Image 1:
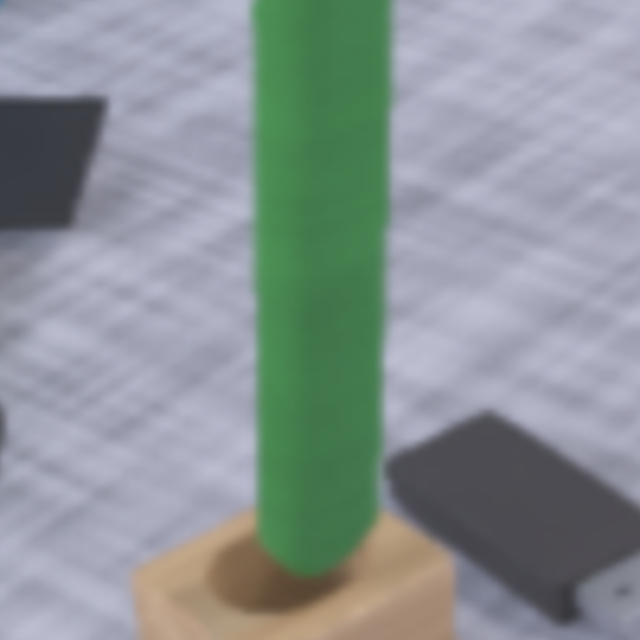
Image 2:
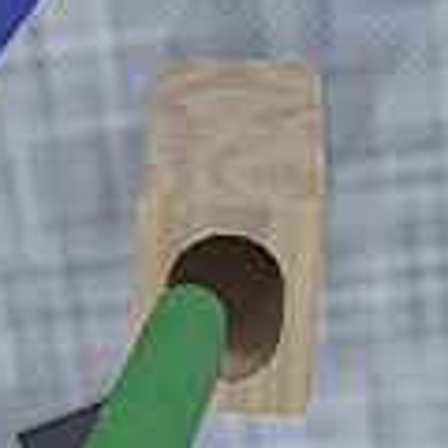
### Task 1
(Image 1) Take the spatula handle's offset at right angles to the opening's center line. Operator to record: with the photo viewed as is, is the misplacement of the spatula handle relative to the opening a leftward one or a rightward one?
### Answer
Rightward
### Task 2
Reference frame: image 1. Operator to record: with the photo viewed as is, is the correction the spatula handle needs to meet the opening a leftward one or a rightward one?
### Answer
Leftward
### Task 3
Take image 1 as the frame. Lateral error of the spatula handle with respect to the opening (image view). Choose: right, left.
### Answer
Right
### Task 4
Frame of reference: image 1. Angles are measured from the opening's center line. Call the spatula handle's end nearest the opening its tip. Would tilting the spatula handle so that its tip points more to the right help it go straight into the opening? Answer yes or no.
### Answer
yes
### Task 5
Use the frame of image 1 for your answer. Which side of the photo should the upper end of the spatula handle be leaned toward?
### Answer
The left.
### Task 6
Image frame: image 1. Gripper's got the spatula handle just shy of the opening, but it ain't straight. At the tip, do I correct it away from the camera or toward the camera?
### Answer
Toward
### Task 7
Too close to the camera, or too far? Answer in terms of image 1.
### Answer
Too close.
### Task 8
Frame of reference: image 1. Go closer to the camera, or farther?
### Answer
Farther.
